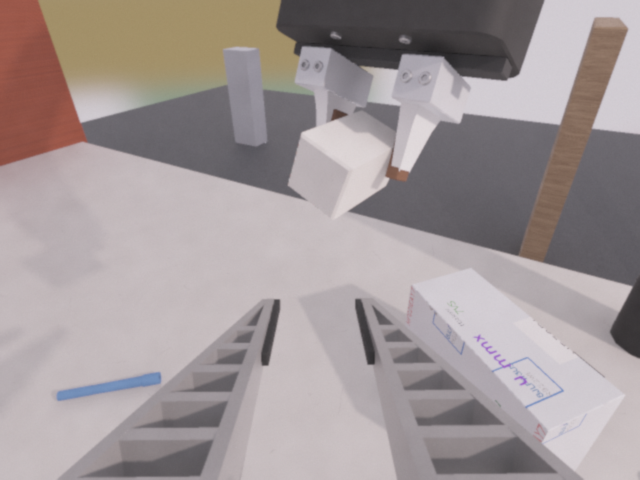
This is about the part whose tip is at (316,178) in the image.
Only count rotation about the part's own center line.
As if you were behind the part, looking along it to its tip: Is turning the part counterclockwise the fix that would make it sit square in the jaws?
no
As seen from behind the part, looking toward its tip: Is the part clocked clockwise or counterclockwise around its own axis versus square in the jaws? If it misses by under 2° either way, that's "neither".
counterclockwise
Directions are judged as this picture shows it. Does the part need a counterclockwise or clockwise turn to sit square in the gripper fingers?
counterclockwise
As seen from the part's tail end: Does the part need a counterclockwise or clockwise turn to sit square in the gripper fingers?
clockwise
